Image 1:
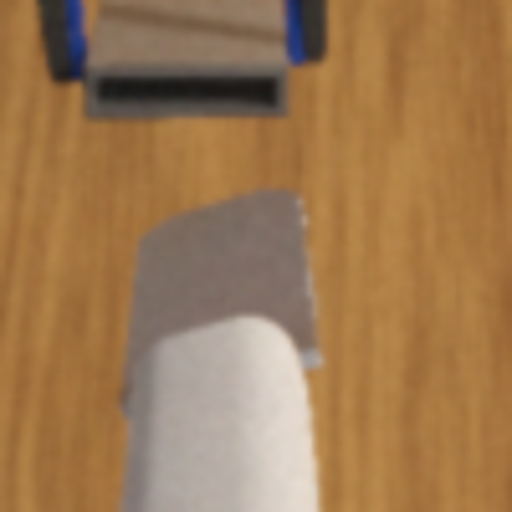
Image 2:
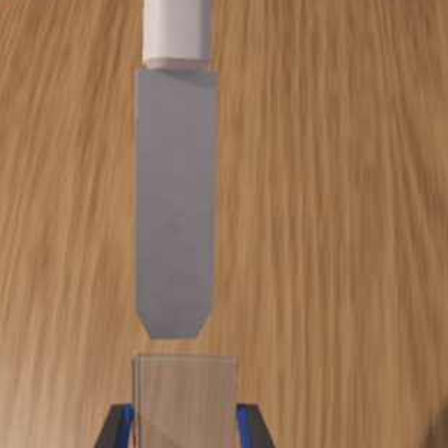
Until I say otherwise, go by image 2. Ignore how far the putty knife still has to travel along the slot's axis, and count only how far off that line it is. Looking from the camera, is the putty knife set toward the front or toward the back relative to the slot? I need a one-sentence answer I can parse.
It is set toward the back.
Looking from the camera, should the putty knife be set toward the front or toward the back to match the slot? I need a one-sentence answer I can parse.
It should be set toward the front.
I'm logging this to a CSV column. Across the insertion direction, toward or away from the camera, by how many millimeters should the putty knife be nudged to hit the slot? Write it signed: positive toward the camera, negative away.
14.2
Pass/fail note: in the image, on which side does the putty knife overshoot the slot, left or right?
Left
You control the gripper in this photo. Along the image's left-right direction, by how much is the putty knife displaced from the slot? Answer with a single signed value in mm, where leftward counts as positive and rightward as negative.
+3.0 mm
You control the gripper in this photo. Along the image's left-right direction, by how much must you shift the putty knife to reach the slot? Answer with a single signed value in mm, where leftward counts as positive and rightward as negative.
-3.0 mm
